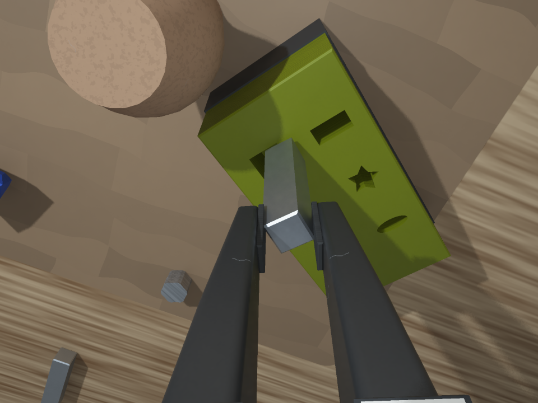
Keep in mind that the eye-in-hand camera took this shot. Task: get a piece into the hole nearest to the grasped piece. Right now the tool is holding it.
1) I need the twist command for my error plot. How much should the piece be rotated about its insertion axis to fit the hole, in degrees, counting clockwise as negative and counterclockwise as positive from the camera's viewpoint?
5°

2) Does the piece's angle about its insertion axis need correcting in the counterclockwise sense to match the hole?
Yes.

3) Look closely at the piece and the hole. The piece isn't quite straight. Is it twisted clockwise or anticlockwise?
clockwise

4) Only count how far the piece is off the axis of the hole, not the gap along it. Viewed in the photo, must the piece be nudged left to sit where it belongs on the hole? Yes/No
Yes

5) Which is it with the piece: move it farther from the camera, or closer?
Move it farther from the camera, 4.8 mm.

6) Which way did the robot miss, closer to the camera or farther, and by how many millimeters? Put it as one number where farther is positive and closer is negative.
-4.8 mm

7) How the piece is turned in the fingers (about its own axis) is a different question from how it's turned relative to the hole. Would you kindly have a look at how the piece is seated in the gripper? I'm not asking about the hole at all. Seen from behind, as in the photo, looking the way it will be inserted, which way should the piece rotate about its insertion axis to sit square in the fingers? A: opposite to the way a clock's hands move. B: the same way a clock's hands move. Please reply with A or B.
B
